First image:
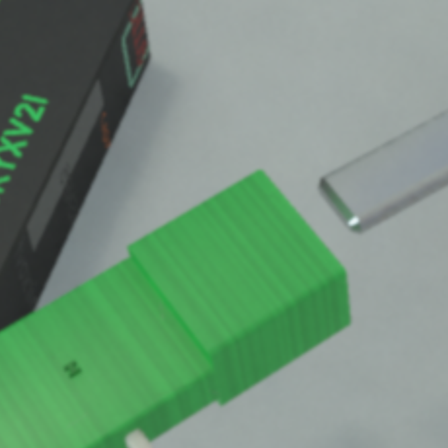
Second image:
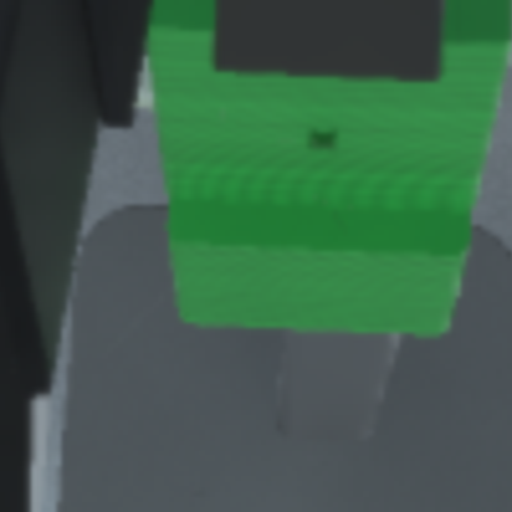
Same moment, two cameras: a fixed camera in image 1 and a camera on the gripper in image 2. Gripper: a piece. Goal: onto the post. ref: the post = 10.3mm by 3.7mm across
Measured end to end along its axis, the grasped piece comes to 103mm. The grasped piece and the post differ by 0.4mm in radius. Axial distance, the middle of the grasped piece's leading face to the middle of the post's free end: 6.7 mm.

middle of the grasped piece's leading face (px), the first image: (306, 245)
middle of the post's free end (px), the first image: (334, 208)
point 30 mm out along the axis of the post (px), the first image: (138, 316)
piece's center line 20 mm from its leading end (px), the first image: (176, 325)
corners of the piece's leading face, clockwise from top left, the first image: (259, 164), (348, 270), (353, 326), (268, 223)
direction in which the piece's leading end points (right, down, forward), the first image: [0.81, -0.48, 0.34]
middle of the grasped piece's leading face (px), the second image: (317, 244)
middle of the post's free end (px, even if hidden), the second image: (359, 257)
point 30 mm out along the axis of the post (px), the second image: (383, 143)
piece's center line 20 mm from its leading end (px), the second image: (321, 156)
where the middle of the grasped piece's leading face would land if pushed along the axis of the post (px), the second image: (314, 266)
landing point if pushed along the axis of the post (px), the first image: (348, 222)

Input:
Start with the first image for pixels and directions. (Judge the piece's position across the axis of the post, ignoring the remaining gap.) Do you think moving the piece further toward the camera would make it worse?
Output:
Yes

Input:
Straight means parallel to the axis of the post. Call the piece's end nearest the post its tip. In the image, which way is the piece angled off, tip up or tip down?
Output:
Tip up

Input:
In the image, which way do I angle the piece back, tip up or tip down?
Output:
Tip down

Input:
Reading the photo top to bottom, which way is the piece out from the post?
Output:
Toward the bottom

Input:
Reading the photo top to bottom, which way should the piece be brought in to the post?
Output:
Toward the top

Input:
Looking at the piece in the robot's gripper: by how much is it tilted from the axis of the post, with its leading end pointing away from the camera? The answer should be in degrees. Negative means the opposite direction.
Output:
-1

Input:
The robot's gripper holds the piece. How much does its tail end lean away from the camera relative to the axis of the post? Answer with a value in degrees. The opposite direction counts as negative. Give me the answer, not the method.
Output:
1
